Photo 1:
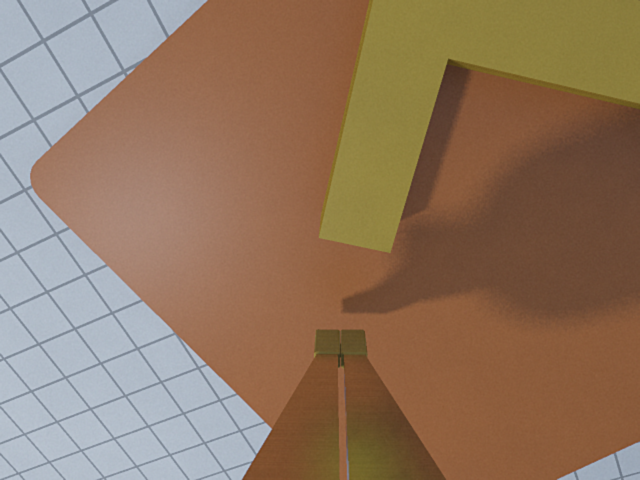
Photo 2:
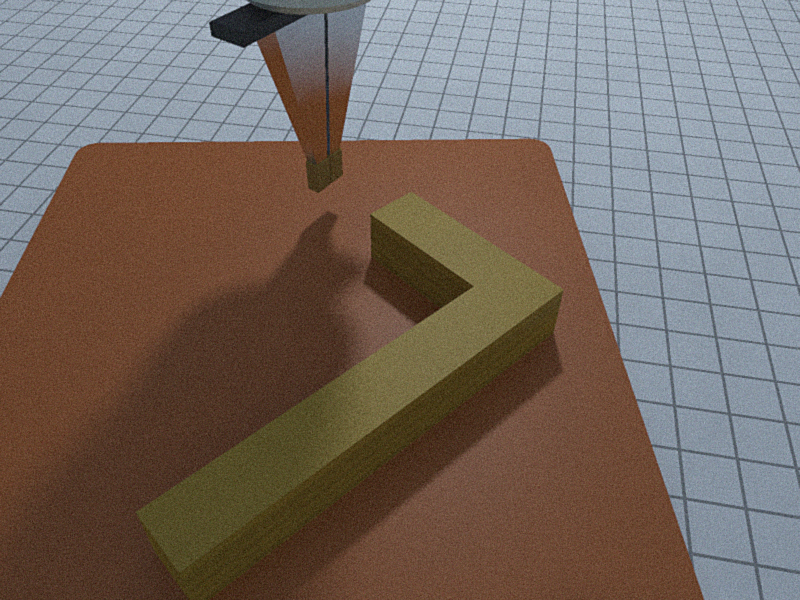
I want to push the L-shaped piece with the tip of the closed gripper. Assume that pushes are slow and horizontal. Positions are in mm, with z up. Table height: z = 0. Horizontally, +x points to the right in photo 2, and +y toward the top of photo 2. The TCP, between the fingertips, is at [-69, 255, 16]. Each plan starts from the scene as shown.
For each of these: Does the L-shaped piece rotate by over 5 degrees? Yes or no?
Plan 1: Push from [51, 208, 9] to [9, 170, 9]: No
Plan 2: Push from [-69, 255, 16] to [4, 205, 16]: Yes
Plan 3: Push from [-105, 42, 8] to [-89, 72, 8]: No
